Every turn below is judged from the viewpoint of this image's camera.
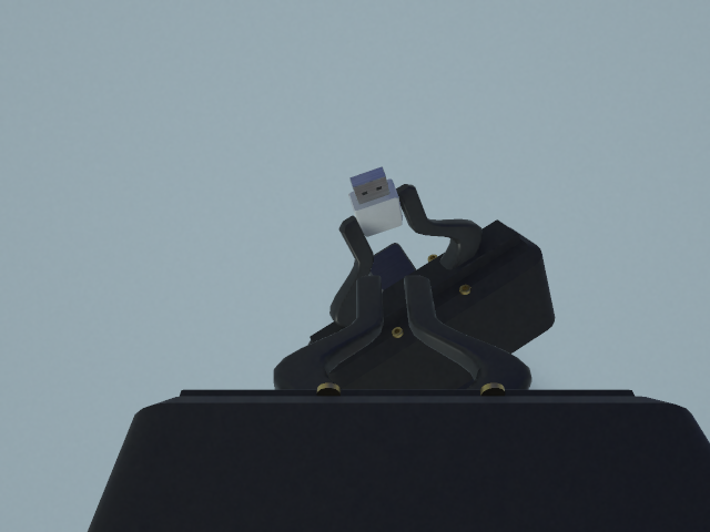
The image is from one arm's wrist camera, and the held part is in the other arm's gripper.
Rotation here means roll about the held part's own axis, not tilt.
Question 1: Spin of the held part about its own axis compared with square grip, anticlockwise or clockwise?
Clockwise
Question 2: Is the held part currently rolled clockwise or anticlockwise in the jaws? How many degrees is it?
15.2° clockwise
